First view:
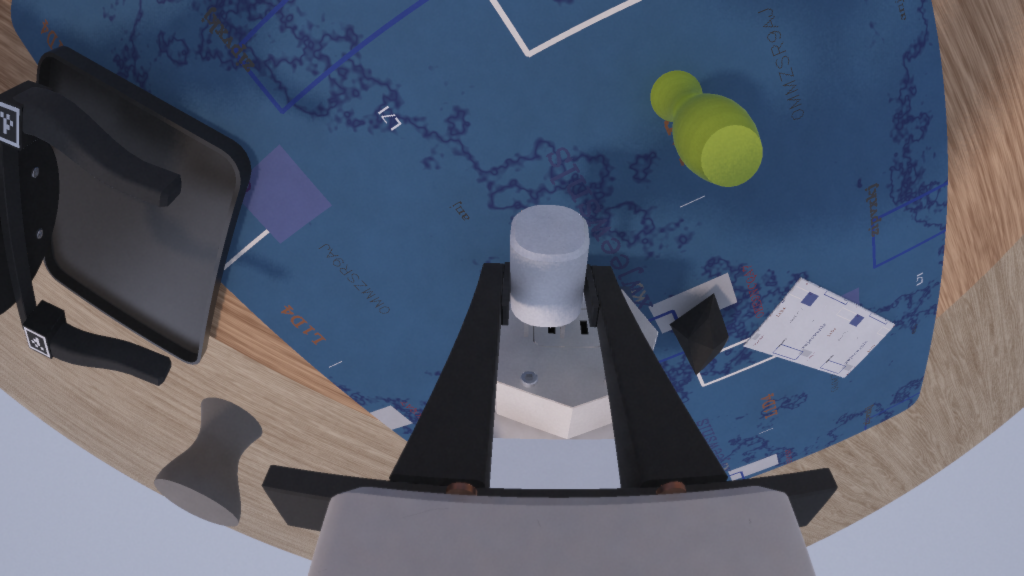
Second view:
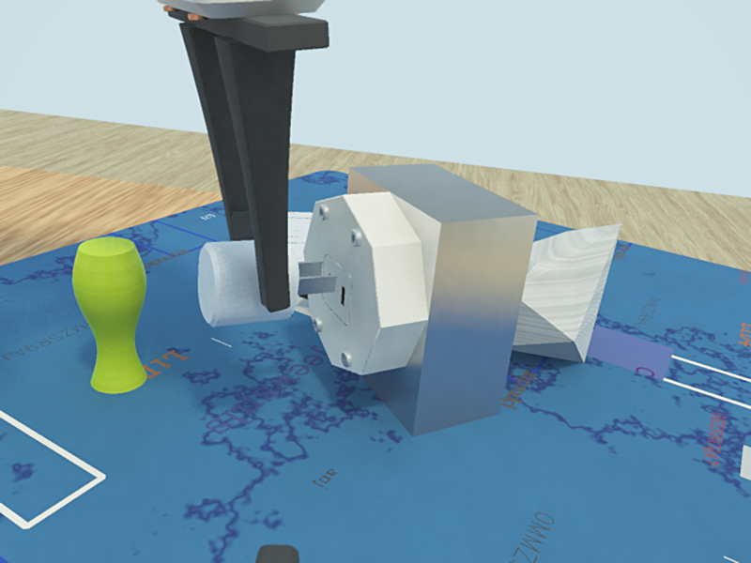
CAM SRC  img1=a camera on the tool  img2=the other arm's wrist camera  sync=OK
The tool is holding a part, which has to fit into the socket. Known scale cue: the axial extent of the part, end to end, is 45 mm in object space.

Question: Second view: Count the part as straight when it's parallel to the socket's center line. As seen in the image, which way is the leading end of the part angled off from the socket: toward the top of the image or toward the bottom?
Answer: bottom
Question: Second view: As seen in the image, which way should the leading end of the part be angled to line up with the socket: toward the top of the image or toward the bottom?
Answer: top
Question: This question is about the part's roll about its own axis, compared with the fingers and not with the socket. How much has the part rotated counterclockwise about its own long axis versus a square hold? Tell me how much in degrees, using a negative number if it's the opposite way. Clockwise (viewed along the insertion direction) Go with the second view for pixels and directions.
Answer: -2
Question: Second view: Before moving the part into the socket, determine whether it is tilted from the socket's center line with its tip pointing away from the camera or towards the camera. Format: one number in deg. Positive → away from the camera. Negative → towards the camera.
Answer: 2
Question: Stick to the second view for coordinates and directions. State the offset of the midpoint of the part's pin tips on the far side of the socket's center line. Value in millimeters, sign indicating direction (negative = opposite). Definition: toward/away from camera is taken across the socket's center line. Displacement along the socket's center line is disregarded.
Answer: -14
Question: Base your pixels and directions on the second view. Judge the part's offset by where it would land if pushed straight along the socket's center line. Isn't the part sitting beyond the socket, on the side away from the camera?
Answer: No
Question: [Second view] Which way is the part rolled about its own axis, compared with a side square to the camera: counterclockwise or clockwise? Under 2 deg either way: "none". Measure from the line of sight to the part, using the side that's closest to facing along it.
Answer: Clockwise
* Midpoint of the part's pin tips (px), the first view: (544, 331)
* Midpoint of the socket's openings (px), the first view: (567, 327)
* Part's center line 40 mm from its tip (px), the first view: (549, 242)
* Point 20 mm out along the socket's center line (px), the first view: (572, 287)
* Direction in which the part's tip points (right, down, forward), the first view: [0.01, 0.74, 0.68]
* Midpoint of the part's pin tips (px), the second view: (328, 275)
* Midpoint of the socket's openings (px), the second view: (336, 289)
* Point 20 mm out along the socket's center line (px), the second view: (288, 295)
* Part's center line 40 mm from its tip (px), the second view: (221, 284)
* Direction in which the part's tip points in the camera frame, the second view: [0.87, -0.08, 0.48]
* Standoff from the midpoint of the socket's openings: 8 mm
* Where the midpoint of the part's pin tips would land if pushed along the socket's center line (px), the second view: (348, 273)
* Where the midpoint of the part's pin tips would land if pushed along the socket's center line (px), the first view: (542, 347)
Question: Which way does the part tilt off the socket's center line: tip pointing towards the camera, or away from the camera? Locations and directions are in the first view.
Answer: Away
